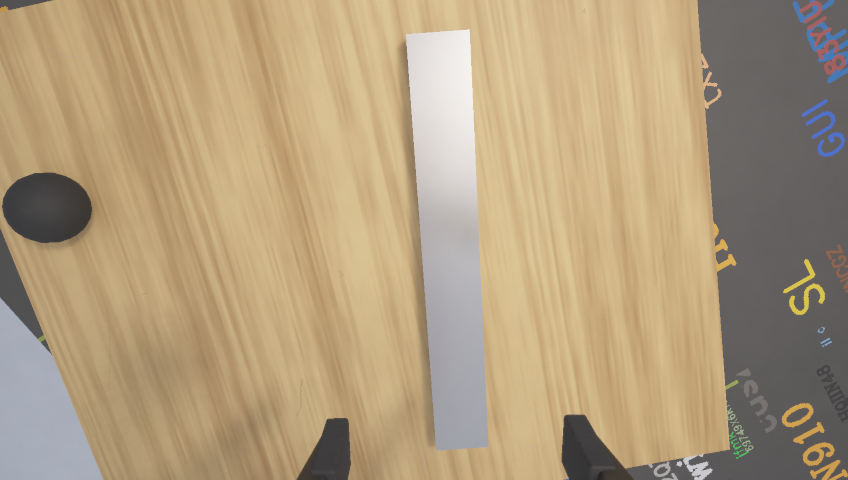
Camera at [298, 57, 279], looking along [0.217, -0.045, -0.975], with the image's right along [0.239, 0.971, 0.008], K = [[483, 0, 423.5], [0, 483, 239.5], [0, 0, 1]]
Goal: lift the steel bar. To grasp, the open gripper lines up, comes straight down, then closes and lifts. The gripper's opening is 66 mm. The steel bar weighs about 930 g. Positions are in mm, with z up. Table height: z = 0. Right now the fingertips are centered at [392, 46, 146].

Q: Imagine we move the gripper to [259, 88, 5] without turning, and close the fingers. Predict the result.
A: It swings in the fingers, since they grip too far from its center of mass.

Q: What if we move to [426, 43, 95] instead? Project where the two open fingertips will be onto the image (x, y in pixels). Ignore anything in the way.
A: [380, 435] and [534, 432]

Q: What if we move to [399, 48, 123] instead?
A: [370, 415] and [553, 412]
